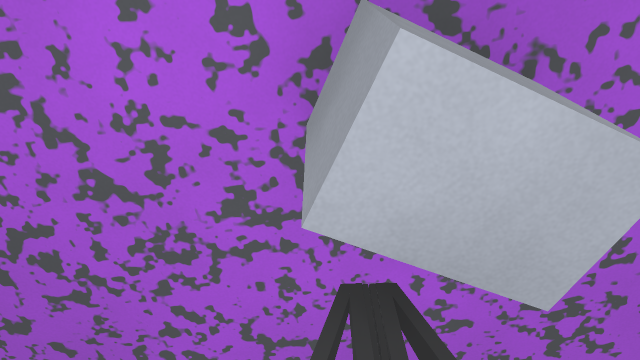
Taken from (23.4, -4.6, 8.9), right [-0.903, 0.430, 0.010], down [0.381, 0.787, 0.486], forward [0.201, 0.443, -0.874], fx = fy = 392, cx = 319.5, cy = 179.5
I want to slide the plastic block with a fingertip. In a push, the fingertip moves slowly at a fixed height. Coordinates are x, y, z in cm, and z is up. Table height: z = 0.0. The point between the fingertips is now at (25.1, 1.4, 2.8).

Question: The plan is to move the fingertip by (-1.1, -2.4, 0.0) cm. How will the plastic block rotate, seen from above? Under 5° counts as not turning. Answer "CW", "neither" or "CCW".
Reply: CW
